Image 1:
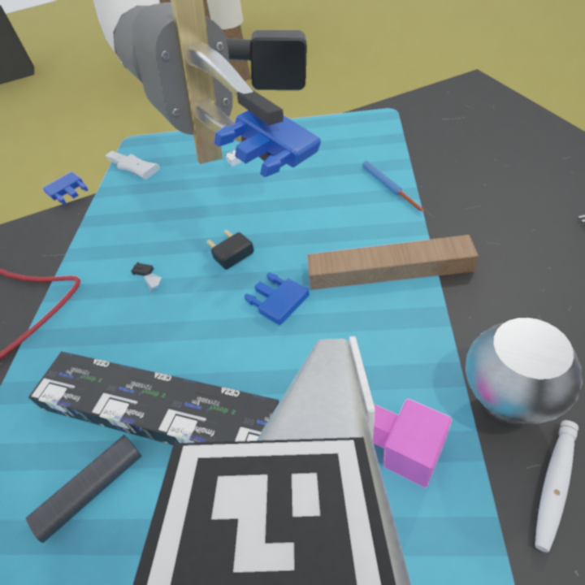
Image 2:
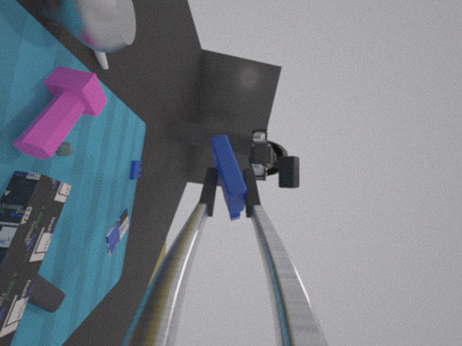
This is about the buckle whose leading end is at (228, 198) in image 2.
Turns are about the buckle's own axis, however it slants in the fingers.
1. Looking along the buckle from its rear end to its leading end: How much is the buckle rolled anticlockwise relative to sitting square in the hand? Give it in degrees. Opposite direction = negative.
+17
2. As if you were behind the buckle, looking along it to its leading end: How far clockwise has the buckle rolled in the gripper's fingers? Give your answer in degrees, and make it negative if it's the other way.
-17
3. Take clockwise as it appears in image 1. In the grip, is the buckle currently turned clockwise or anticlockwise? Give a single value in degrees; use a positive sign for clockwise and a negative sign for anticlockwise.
+17
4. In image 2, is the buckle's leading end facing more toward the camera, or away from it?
Away
